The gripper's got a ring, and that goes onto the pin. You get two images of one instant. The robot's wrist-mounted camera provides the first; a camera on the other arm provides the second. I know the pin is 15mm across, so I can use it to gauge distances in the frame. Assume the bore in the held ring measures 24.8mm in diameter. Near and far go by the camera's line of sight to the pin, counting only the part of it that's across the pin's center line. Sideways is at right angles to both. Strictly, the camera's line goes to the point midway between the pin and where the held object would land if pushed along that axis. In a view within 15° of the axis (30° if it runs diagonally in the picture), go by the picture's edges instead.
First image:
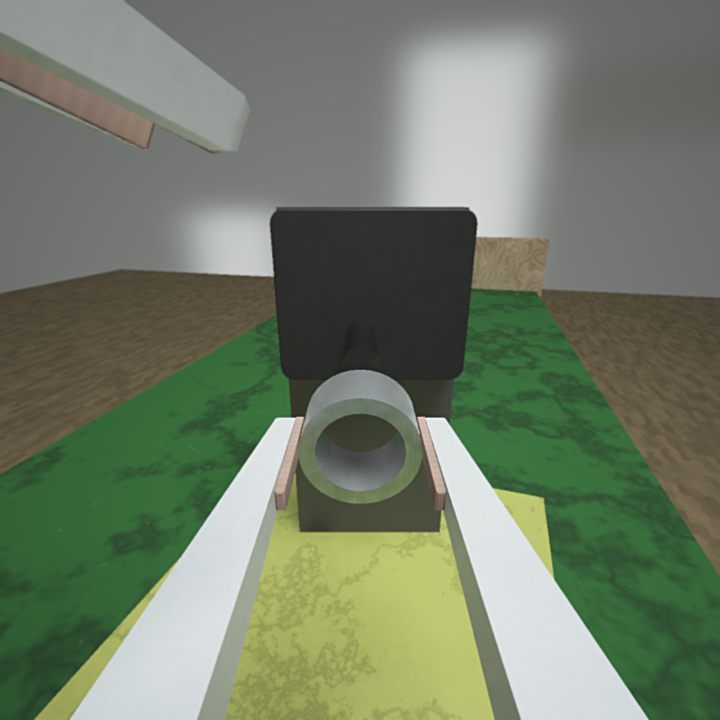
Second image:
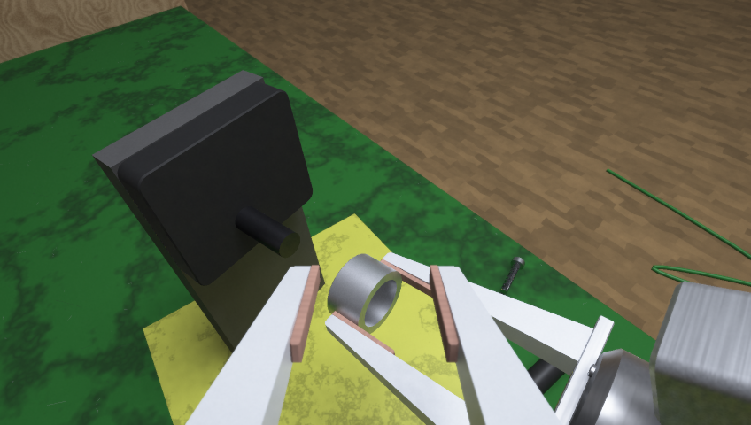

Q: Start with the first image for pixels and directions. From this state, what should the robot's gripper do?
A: It's lined up and straight, so push it straight on.
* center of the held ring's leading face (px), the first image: [360, 418]
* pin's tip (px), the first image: [361, 363]
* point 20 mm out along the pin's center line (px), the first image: [360, 383]
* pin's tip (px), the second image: [290, 245]
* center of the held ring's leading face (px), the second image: [350, 284]
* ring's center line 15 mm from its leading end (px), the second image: [374, 299]
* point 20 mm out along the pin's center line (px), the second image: [316, 261]
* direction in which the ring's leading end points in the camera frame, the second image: [-0.79, -0.39, 0.48]
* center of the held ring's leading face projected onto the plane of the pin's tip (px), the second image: [290, 247]
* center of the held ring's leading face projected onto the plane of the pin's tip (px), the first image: [360, 367]

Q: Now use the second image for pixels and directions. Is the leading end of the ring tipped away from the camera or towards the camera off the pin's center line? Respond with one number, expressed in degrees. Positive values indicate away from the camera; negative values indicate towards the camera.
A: 0

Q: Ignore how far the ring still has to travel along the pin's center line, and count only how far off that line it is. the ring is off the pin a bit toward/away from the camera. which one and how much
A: away, 1.7 mm
